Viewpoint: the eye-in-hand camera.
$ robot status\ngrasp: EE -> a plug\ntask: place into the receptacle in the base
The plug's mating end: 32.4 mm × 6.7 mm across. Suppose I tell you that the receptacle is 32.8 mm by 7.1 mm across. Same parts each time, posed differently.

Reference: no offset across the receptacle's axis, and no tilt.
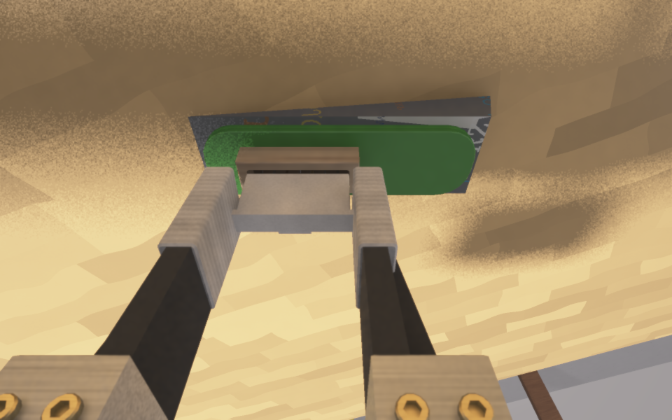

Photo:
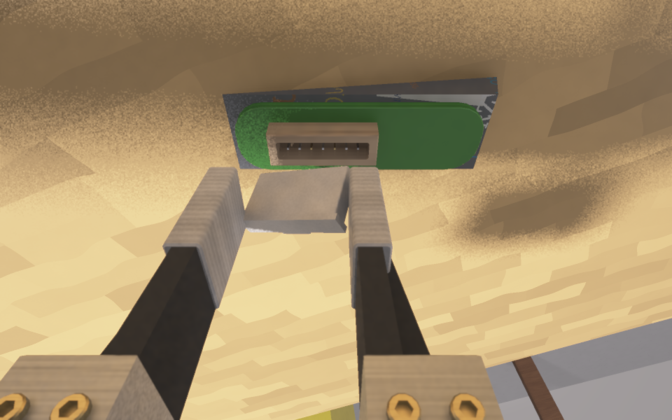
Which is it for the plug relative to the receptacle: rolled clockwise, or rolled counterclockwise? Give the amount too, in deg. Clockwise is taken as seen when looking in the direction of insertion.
counterclockwise, 22°
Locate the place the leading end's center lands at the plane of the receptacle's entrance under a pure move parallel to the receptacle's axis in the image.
(309, 145)

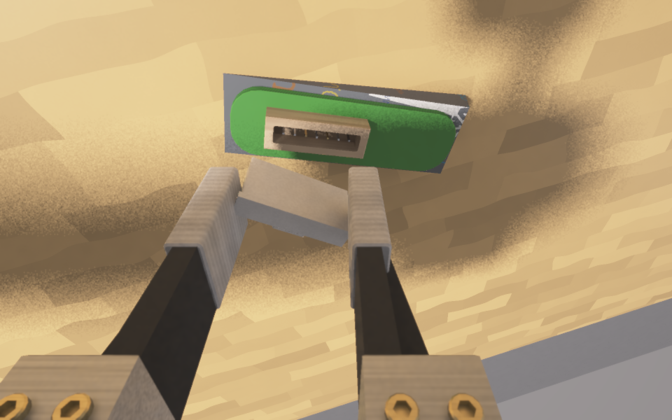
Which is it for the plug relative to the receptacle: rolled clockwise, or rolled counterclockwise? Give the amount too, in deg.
clockwise, 15°
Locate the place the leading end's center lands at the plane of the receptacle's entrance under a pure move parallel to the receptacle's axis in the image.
(297, 141)

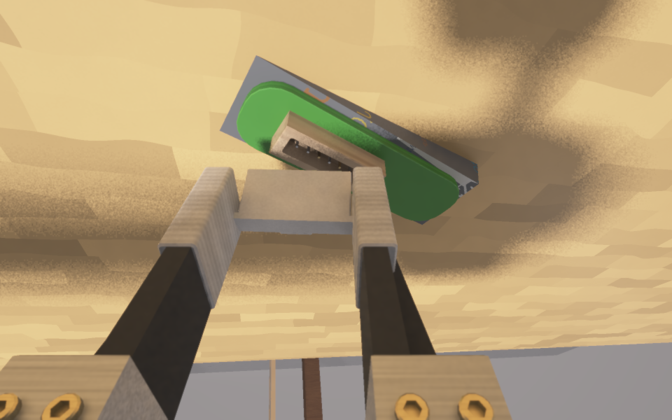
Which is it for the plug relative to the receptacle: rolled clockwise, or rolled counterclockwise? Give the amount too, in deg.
counterclockwise, 33°
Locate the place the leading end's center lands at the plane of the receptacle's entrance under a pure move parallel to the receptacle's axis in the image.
(302, 158)

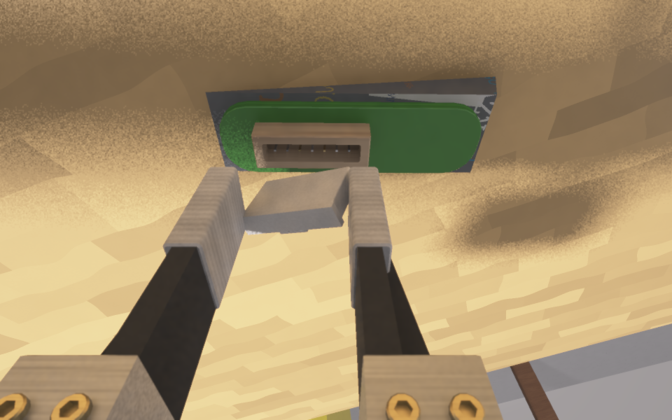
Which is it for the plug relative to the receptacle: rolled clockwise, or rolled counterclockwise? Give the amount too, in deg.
counterclockwise, 25°
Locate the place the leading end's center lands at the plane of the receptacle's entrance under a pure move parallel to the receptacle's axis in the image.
(311, 161)

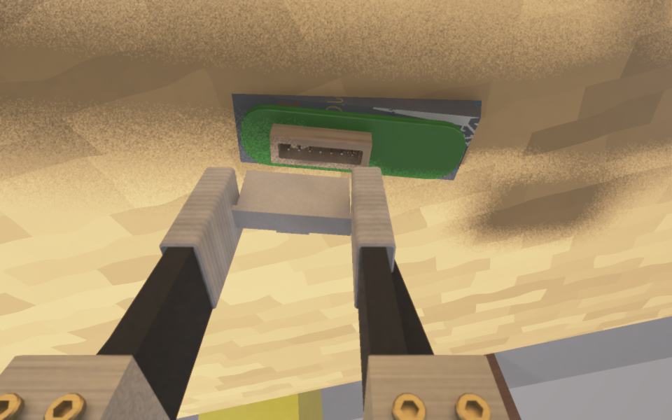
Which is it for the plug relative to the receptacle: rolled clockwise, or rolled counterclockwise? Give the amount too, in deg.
clockwise, 1°
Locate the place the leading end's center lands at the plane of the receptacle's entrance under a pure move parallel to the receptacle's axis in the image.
(305, 134)

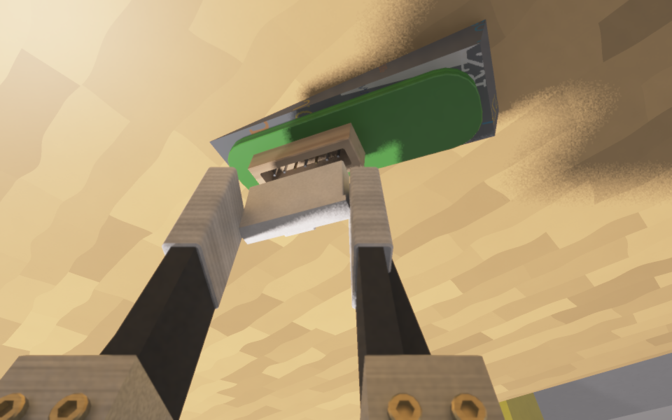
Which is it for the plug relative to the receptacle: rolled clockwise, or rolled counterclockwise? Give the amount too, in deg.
clockwise, 4°
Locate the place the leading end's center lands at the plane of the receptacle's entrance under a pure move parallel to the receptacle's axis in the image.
(303, 163)

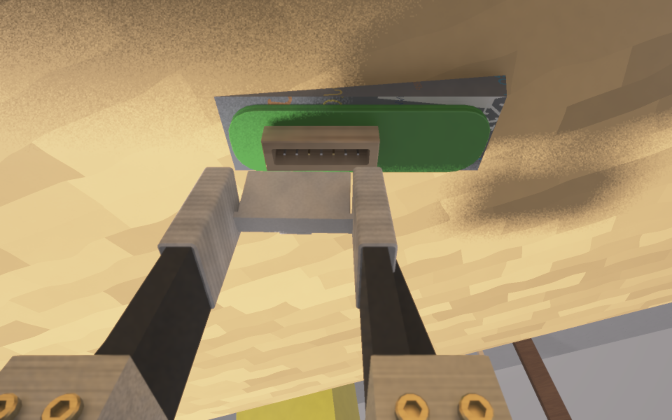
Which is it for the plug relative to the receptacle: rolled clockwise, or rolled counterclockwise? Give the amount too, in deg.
counterclockwise, 1°
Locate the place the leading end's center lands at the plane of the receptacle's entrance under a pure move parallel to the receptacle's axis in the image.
(302, 156)
